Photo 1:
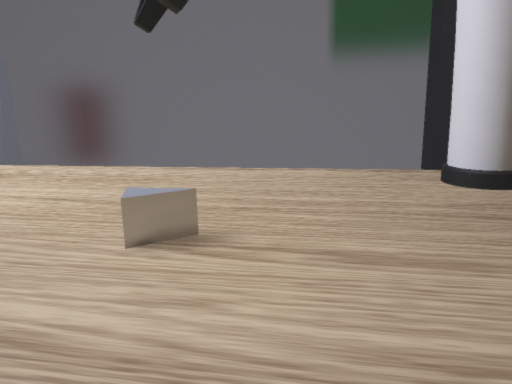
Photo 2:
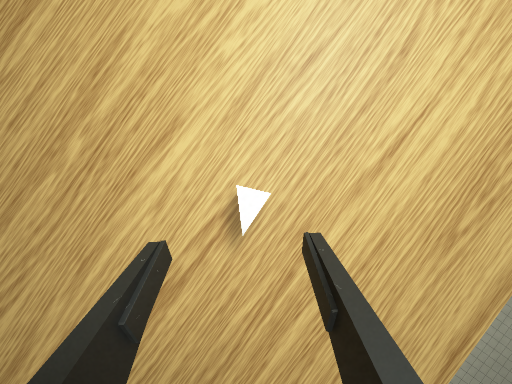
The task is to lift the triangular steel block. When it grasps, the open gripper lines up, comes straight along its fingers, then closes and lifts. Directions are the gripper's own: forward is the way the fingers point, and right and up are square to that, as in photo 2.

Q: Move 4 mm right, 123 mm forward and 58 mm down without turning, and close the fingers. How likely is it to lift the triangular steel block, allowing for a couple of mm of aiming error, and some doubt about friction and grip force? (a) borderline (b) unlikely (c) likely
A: c
